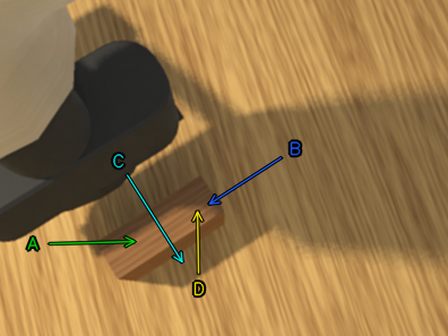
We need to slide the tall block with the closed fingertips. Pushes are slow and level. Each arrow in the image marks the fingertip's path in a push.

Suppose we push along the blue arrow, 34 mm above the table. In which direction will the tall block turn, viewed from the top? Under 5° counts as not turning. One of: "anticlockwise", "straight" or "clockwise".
straight
